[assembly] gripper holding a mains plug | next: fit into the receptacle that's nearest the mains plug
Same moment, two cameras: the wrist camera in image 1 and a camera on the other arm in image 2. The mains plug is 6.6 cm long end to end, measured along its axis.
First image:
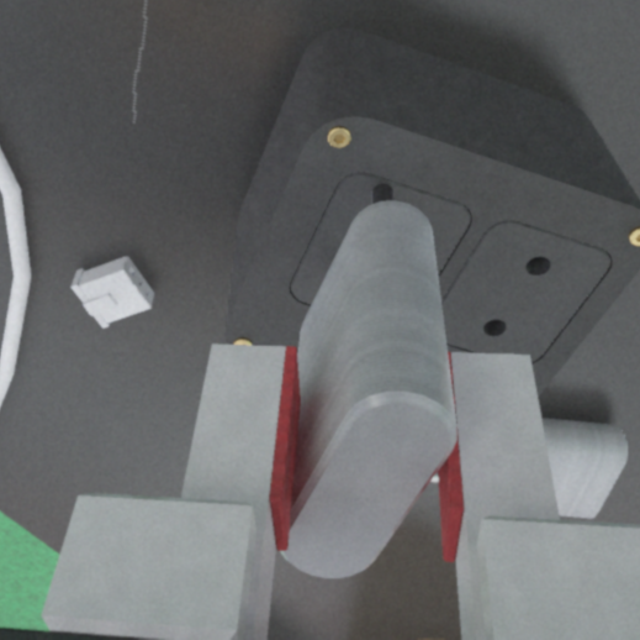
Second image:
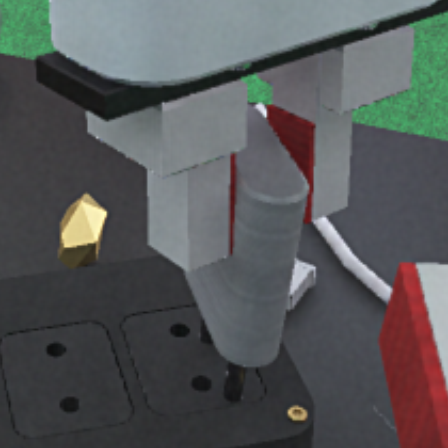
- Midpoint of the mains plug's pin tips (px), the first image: [364, 228]
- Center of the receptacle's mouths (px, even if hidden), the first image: [377, 255]
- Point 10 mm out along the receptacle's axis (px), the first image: [381, 286]
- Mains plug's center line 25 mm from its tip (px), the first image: [363, 304]
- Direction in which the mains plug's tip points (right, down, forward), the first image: [0.10, -0.51, 0.86]
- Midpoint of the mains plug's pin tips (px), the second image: [219, 367]
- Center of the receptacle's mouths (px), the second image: [190, 356]
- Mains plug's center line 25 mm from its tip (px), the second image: [231, 290]
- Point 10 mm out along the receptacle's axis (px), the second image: [190, 326]
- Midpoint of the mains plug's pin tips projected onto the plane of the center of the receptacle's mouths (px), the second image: [219, 369]
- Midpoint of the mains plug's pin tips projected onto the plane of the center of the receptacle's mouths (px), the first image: [363, 226]
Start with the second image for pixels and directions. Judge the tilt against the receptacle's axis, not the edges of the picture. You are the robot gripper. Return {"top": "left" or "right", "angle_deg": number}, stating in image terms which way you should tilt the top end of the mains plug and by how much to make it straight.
{"top": "left", "angle_deg": 5}
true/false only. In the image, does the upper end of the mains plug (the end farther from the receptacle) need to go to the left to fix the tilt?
true
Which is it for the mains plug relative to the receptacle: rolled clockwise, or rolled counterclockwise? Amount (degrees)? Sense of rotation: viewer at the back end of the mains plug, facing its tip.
0 degrees
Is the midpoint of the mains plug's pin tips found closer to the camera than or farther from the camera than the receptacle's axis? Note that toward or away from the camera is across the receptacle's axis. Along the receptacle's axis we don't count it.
Closer
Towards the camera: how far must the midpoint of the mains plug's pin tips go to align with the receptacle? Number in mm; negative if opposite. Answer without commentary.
-4.0
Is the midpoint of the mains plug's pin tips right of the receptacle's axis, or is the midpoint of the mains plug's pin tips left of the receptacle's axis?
Right
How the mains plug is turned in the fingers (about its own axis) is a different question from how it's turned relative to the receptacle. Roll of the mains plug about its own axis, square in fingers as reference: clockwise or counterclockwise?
Clockwise
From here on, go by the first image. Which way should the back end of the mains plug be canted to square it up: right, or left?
It should be canted right.
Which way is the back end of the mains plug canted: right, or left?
It's canted left.
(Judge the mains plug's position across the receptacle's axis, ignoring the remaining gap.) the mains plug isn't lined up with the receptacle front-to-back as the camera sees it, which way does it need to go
back, away from the camera
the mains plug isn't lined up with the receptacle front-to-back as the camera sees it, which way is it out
forward, toward the camera
